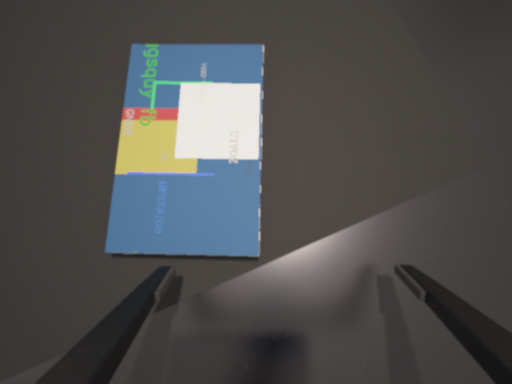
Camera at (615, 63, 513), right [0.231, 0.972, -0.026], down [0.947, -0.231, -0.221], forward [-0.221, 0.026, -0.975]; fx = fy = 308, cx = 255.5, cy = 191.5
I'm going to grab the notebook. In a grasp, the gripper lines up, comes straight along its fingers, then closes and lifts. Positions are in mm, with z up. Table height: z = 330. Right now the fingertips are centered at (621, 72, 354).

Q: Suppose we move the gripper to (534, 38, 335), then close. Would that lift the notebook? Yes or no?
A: Yes
